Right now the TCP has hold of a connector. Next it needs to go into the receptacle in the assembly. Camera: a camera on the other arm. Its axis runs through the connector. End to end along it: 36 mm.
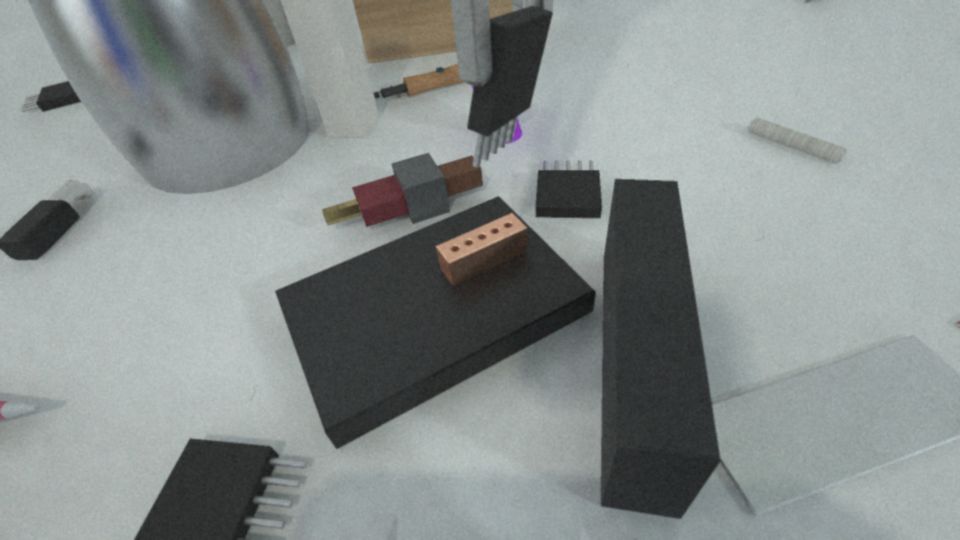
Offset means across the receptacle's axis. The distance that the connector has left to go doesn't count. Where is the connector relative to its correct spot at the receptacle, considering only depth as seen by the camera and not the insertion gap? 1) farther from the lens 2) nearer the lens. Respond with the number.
2
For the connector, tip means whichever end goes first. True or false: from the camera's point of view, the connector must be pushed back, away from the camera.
True
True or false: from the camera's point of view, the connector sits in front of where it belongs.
True
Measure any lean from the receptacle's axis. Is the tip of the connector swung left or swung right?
It's swung left.
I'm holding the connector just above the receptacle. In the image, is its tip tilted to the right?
No
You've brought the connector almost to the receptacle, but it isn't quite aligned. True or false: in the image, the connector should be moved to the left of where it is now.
True
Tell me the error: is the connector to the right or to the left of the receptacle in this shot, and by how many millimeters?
To the right, 6 millimeters
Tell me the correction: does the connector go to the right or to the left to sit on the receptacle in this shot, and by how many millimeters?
To the left, 6 millimeters
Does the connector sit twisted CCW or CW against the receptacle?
It sits twisted 32° CCW.
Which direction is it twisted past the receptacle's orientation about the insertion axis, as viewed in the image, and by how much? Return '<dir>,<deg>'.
counterclockwise,32
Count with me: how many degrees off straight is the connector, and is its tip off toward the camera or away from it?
5 degrees, toward the camera.
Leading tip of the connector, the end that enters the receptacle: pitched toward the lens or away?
Toward the lens
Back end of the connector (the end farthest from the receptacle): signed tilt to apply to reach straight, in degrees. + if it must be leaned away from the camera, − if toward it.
-5°
